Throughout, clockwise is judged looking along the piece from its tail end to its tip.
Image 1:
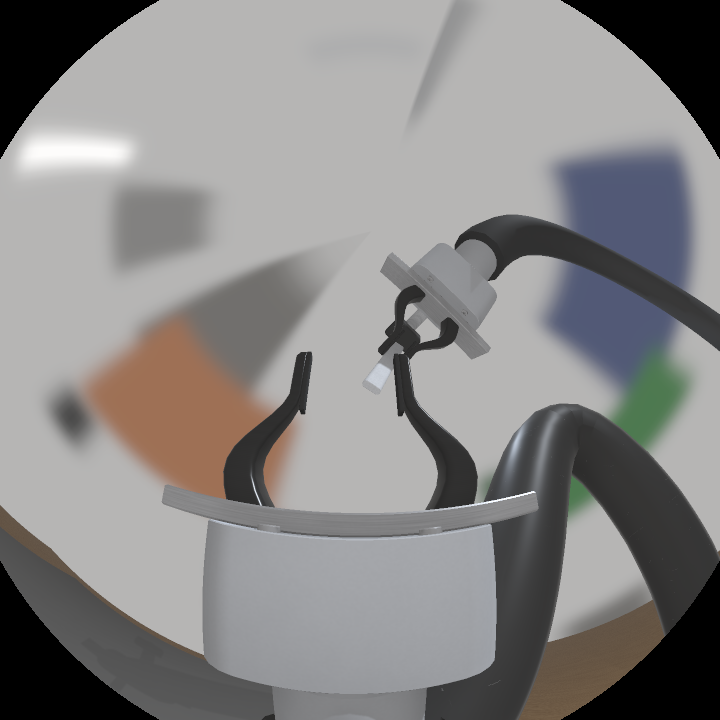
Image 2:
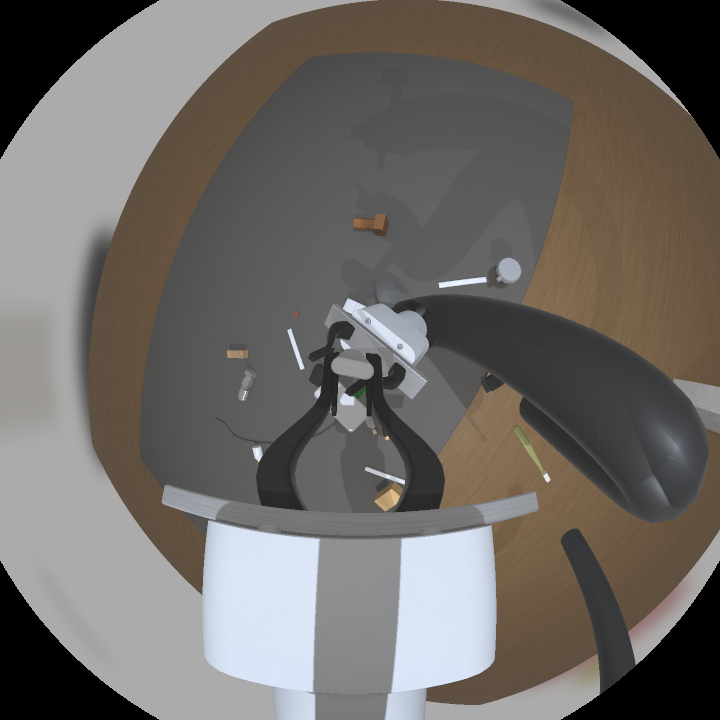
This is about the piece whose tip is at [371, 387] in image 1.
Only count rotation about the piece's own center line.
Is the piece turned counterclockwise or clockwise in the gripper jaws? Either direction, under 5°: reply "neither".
Clockwise
